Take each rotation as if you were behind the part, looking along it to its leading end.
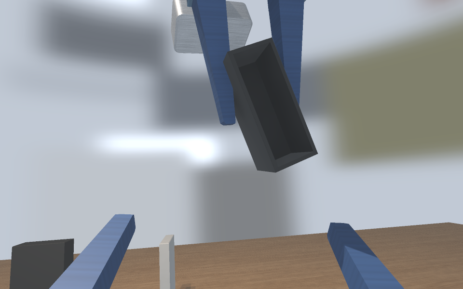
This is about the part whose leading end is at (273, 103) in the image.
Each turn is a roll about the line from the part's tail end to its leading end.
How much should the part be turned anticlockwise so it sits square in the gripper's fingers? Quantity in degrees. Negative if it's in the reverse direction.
17

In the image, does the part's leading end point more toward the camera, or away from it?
Toward
